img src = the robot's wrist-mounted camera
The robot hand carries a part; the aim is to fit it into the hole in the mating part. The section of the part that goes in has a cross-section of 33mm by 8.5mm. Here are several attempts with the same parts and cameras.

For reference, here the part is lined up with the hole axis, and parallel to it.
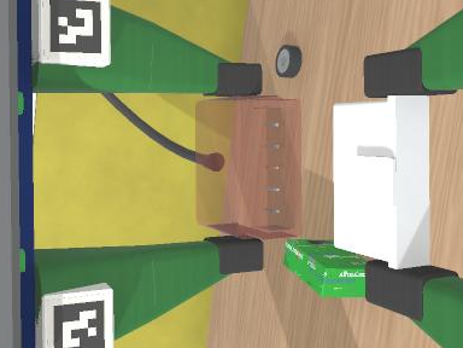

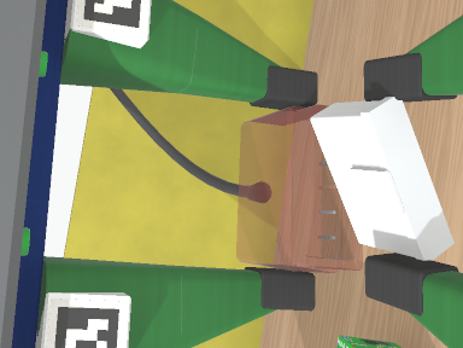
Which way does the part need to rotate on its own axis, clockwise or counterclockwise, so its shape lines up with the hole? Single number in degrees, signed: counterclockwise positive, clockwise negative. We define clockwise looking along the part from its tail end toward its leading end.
-33.4
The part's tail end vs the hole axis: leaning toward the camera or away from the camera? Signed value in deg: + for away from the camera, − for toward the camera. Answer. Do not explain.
4.0
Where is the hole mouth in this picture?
(338, 186)

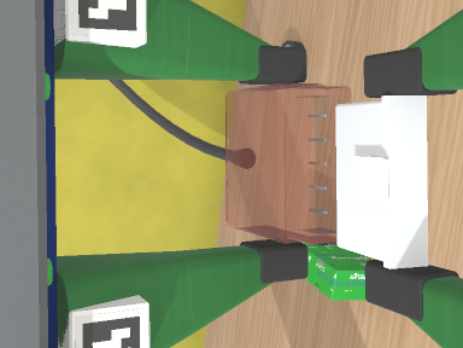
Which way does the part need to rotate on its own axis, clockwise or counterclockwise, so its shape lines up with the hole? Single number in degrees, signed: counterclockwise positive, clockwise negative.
0.0
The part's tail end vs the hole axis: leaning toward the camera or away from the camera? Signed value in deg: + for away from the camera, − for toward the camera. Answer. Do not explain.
-8.8
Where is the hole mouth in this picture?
(330, 164)

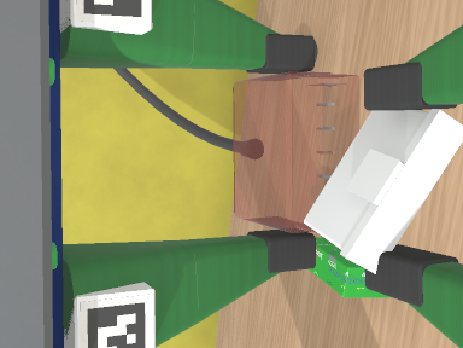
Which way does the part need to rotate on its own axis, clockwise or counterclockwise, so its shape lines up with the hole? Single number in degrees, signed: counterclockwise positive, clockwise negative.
27.4
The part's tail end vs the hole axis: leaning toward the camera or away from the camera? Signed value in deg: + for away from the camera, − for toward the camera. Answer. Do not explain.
-7.2
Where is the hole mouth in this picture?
(338, 153)

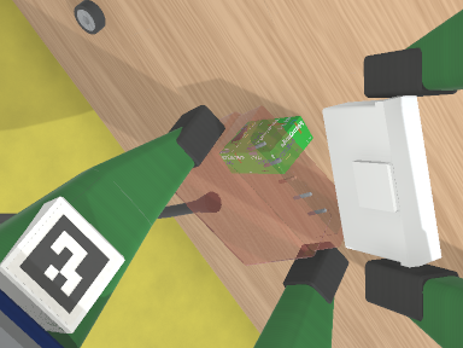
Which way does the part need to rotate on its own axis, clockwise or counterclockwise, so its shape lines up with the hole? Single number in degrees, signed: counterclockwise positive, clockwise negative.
31.4
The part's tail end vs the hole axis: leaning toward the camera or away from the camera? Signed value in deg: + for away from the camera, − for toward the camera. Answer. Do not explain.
-13.0
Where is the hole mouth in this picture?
(300, 175)

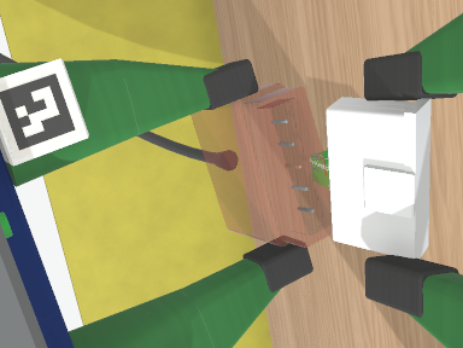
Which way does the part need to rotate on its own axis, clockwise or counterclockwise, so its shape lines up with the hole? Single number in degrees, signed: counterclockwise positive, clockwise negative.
-0.3
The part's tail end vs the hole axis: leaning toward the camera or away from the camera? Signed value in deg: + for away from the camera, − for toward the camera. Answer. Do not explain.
25.5
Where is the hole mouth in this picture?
(303, 167)

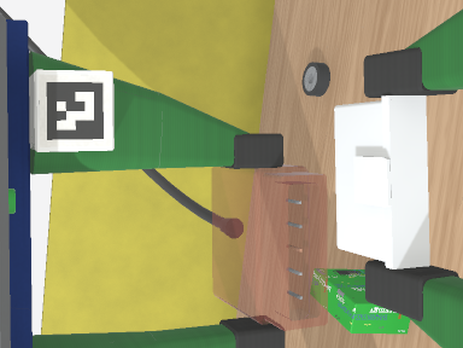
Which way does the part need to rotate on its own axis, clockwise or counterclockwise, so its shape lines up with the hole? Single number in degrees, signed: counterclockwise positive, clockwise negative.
0.0
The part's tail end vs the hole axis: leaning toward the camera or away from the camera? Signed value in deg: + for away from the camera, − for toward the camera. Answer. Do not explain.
-3.3
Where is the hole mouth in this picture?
(304, 251)

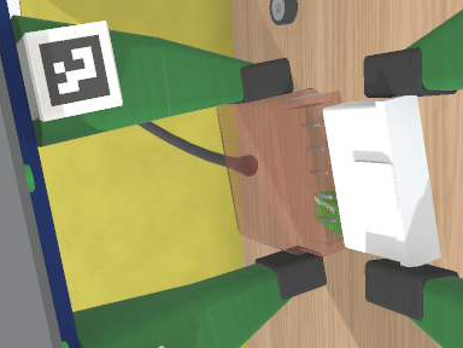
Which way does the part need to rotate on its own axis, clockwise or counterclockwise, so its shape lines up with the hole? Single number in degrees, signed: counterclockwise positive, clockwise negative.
0.0
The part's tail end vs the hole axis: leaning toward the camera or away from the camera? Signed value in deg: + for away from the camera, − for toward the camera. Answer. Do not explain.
0.3
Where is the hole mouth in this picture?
(331, 173)
